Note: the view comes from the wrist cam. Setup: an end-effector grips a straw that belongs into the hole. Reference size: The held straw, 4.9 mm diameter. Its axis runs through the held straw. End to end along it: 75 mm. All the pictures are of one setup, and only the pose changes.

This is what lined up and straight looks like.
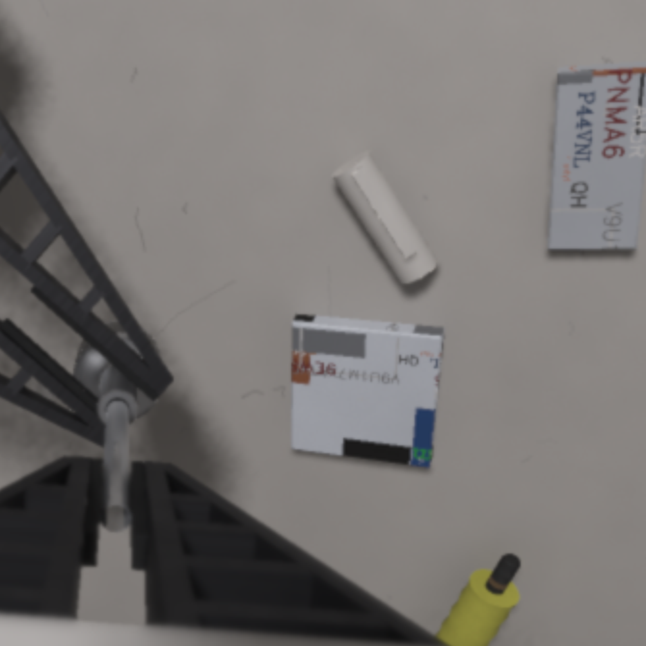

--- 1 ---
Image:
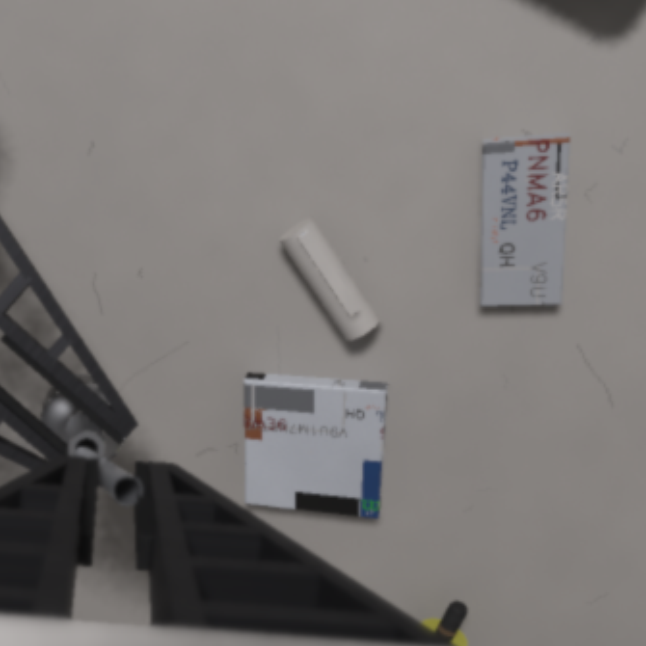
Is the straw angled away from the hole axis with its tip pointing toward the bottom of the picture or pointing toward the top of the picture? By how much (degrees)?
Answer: down, 6°

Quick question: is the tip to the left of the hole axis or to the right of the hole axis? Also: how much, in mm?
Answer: left, 1.1 mm

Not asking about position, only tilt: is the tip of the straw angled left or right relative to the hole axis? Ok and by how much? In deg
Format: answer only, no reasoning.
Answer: left, 4°
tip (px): (82,457)
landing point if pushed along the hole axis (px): (81,449)

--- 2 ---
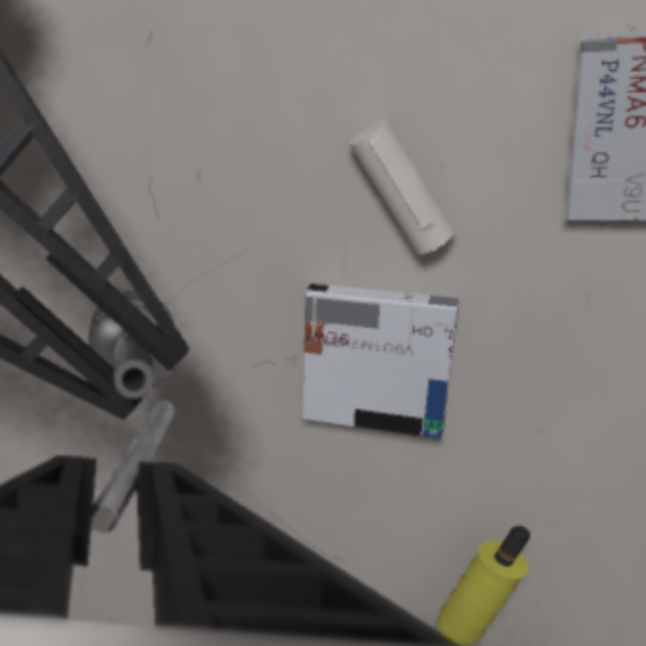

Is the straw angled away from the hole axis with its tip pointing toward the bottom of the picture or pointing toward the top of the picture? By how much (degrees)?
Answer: down, 1°

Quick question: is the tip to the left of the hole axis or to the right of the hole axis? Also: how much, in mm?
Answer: right, 6.7 mm

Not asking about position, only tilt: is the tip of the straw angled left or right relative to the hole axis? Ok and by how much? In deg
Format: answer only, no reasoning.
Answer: right, 9°
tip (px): (163,411)
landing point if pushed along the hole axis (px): (163,407)

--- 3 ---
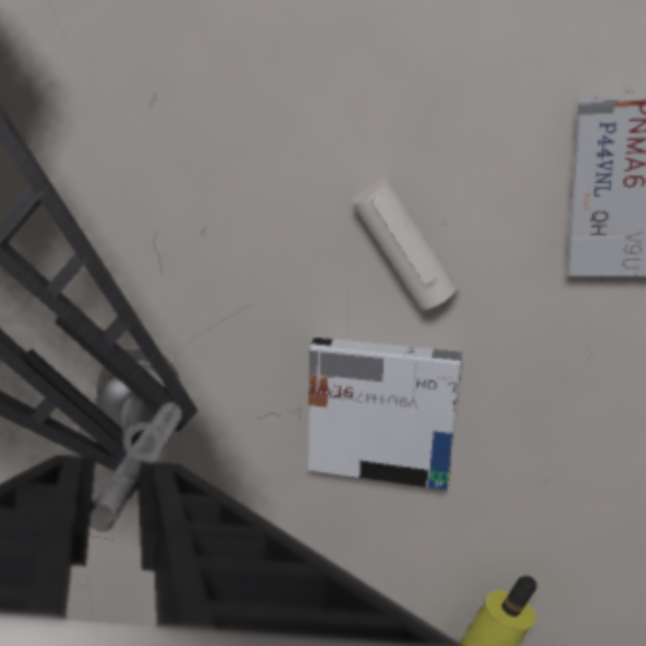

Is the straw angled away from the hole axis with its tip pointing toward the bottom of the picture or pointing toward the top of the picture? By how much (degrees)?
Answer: 0°

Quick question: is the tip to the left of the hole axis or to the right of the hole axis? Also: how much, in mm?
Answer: right, 6.0 mm

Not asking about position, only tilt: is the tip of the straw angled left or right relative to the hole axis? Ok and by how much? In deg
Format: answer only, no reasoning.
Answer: right, 11°
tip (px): (170,413)
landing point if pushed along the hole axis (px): (169,412)

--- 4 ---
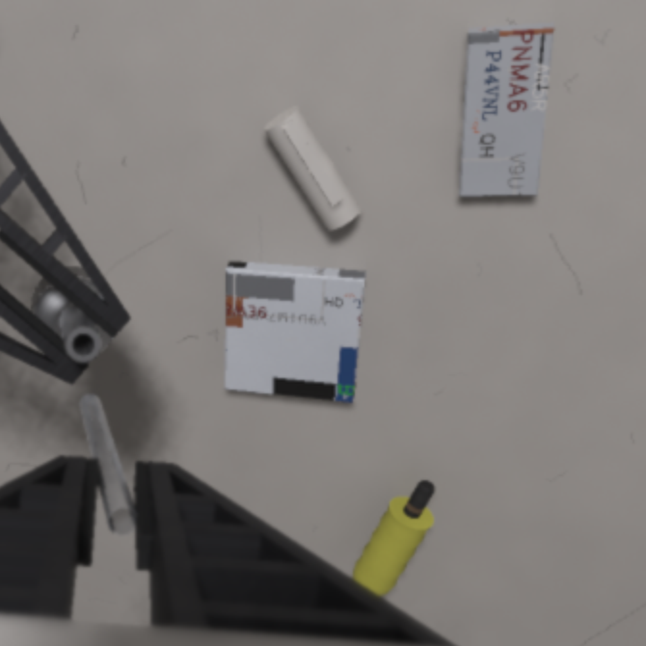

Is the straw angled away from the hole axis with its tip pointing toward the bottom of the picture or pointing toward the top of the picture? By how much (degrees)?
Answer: 0°

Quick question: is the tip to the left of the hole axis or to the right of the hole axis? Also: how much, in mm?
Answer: 0.0 mm

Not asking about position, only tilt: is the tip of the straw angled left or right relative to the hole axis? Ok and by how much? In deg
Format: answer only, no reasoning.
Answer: 0°
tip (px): (90,404)
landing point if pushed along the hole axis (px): (83,380)

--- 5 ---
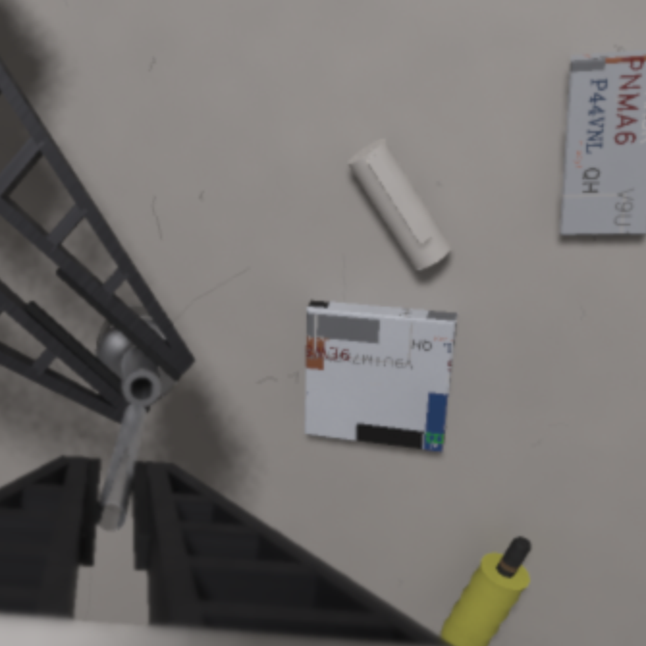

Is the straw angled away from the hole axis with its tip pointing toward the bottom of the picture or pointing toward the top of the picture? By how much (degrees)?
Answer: down, 1°

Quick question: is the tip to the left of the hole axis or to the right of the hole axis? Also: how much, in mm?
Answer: left, 1.5 mm

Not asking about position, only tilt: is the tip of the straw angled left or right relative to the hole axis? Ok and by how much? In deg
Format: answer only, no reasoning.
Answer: right, 4°
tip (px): (135,414)
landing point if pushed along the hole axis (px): (135,405)

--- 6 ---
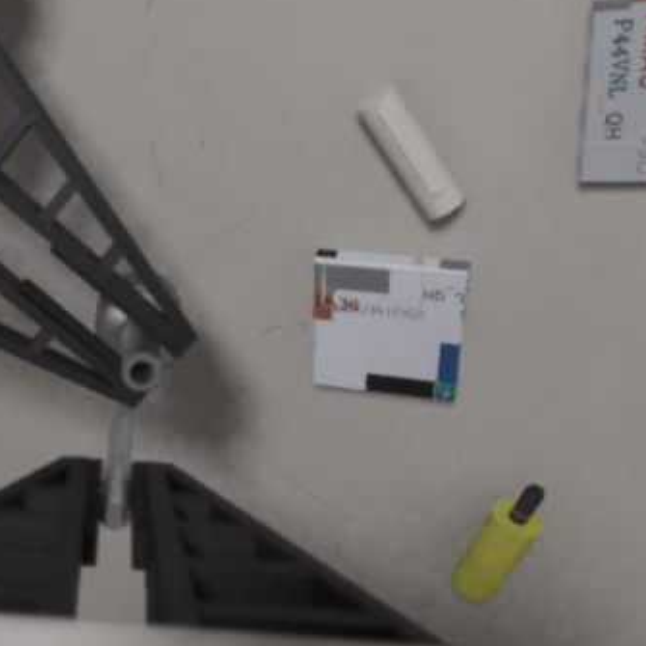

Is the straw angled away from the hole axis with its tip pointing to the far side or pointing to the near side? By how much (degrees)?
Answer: far side, 7°

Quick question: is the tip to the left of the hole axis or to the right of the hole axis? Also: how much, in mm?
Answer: left, 4.6 mm

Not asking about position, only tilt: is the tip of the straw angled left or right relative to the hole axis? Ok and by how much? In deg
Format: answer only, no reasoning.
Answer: 0°
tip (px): (121,414)
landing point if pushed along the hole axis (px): (121,411)
